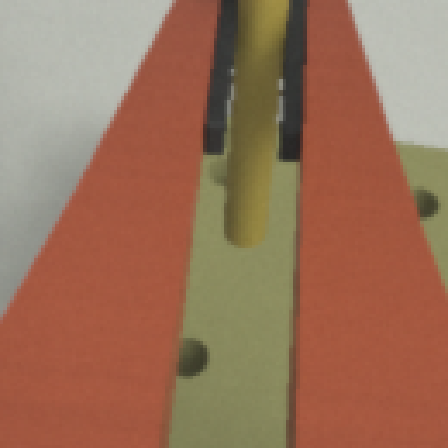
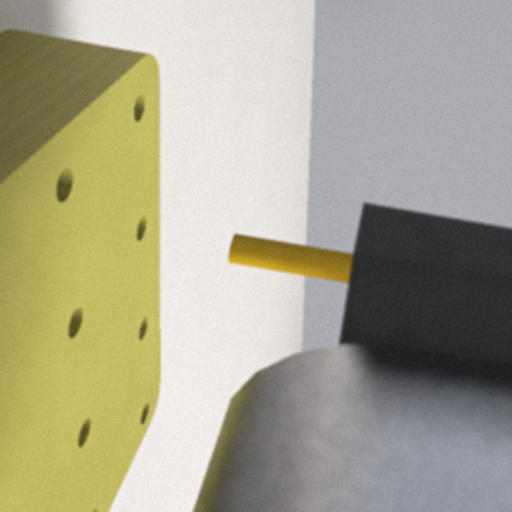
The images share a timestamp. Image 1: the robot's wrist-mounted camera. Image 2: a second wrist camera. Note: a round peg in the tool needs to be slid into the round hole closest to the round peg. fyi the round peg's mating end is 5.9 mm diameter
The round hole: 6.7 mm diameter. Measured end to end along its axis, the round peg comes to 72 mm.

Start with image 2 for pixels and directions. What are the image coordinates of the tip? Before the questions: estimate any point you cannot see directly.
(232, 248)
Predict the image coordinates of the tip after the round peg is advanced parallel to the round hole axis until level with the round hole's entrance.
(65, 219)
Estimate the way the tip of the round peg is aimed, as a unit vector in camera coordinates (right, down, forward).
[-0.98, -0.17, -0.03]
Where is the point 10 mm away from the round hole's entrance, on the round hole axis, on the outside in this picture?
(117, 194)
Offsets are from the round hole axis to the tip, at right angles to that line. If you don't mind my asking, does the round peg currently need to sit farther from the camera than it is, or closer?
closer
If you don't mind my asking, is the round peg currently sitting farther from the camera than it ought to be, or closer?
farther
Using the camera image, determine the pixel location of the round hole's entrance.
(64, 185)
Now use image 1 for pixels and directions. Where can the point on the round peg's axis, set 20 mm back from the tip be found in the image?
(253, 126)
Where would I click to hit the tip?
(244, 230)
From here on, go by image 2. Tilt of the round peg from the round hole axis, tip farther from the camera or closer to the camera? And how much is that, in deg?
0.0°
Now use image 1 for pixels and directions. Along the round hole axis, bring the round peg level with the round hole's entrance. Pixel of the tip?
(233, 370)
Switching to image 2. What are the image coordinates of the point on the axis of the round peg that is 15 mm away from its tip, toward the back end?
(309, 261)
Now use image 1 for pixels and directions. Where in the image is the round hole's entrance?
(187, 356)
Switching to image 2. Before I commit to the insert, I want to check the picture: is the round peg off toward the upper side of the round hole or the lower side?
It's off toward the lower side in the picture.
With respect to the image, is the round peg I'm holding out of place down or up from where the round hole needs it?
down
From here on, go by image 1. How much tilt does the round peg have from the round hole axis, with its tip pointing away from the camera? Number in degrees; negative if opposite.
0.0
